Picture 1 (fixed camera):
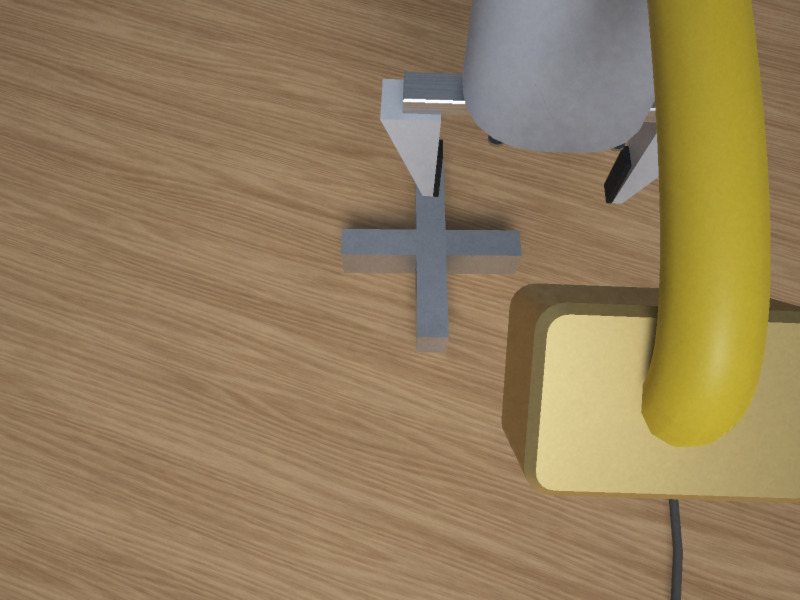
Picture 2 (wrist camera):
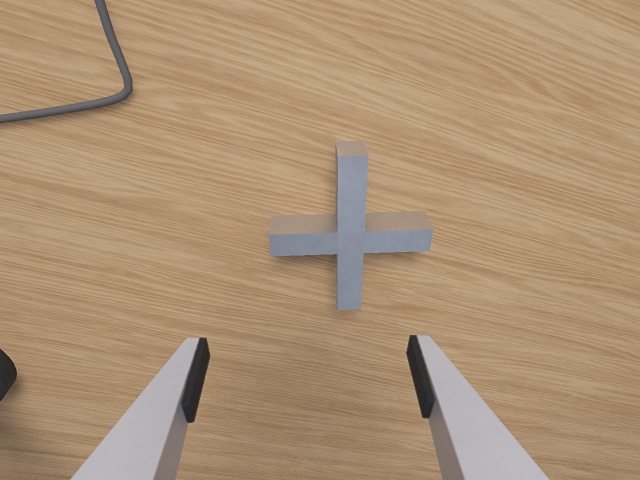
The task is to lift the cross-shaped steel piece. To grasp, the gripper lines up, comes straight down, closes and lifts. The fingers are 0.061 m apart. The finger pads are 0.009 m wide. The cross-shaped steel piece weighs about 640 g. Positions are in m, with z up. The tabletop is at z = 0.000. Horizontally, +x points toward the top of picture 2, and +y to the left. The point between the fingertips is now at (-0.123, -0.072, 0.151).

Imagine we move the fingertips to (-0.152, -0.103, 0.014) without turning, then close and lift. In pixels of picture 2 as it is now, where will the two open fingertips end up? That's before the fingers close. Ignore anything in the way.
(309, 205) and (406, 204)

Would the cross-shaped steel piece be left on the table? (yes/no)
no

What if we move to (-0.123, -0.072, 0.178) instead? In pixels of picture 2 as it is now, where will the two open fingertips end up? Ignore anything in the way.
(186, 433) and (429, 429)

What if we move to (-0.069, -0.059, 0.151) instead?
(114, 190) and (380, 190)
